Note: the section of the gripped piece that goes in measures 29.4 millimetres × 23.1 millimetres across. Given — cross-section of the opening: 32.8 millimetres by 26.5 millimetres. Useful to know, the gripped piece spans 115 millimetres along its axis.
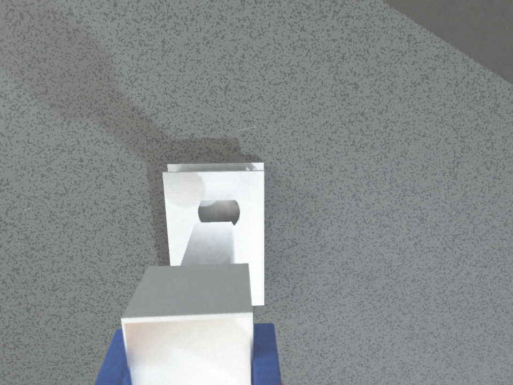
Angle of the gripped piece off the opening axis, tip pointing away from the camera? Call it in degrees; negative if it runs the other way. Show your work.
If it were straight, the gripped piece would be seen about 23° from end-on
It's seen about 23° from end-on
Its tail end leans 23 - 23 = 0°
=> 0
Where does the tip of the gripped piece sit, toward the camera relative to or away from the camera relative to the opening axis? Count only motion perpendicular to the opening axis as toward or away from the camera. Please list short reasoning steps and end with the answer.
Tip at [213, 234], opening at [218, 213]
Gap along the axis ≈ 37.6 mm
Pushed straight in, it lands at [217, 215]
Its miss has a component of 2.3 px away from the camera
Scale that way ≈ 1.22 px/mm
Offset = 2.3 / 1.22 = 1.9 mm
=> away
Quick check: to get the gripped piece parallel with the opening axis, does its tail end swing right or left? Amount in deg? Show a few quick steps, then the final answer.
Tip at [213, 234]
50 mm back along its center line: [207, 272]
If it were straight, that would be at [206, 271]
The difference has a component of 0.9 px right
At about 1.94 px/mm, that's 0.9 / 1.94 = 0.5 mm
Its tail end leans asin(0.5 / 50) = 1° that way, so its tip points left
=> left, 1°
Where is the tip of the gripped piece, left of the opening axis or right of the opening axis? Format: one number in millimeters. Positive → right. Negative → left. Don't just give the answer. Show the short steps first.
Tip at [213, 234], opening at [218, 213]
Gap along the axis ≈ 37.6 mm
Pushed straight in, it lands at [217, 215]
Its miss has a component of 1.5 px left
Scale that way ≈ 1.3 px/mm
Offset = 1.5 / 1.3 = 1.2 mm
=> -1.2
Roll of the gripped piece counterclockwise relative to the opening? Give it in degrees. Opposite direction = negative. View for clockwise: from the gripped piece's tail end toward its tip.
0
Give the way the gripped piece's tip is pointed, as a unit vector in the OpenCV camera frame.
[-0.06, -0.27, 0.96]
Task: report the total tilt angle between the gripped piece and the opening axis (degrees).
1°
